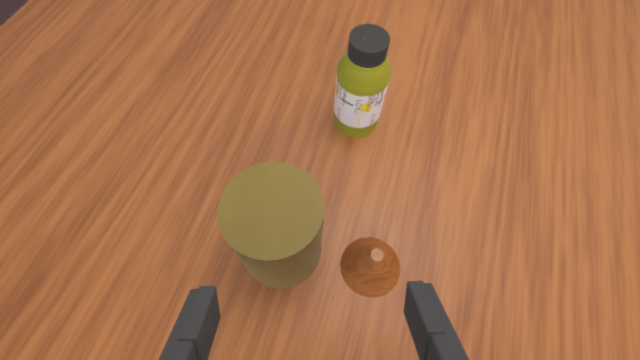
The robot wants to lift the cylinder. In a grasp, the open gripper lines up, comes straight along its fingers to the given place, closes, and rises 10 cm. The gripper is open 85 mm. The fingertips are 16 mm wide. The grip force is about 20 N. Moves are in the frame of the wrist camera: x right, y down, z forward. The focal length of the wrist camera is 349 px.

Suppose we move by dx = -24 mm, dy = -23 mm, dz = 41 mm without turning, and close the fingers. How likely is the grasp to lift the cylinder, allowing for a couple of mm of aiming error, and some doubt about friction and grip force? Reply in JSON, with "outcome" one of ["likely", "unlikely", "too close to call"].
{"outcome": "likely"}

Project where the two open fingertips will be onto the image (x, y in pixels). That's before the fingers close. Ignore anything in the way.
(198, 236) and (346, 233)

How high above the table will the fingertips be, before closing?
63 mm

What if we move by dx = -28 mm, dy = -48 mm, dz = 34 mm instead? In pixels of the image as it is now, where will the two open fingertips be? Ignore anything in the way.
(185, 192) and (339, 189)

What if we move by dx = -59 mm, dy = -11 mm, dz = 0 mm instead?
(88, 278) and (276, 273)
